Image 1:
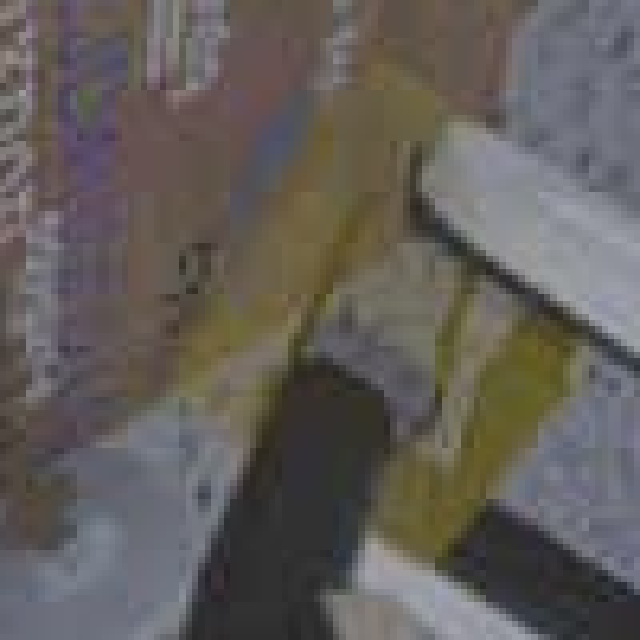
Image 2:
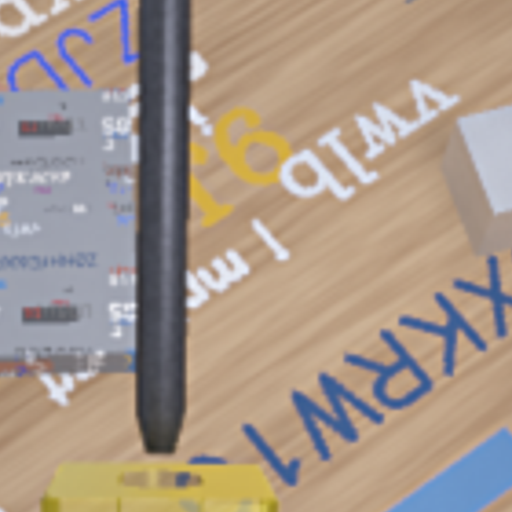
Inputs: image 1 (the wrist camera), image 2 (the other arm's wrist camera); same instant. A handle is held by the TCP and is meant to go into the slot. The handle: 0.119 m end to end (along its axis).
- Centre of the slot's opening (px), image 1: [363, 385]
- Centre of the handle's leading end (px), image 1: [346, 387]
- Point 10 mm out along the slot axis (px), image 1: [348, 431]
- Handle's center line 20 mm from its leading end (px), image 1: [310, 485]
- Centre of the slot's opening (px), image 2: [160, 479]
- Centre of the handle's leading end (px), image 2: [160, 451]
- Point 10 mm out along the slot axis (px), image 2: [161, 375]
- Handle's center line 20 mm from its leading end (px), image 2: [162, 242]
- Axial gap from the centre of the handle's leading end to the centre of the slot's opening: 2.5 mm
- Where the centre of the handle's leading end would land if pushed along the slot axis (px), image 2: [159, 477]
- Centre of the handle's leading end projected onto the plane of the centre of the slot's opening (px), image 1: [350, 376]
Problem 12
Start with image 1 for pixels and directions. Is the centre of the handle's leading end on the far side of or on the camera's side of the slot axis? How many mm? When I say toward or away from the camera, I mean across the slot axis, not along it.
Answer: 0.3 mm to the camera's side
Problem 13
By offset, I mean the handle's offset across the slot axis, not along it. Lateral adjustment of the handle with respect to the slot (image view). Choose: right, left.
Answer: Right
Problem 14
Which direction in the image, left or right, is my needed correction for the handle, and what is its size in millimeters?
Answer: Right, 1.2 mm
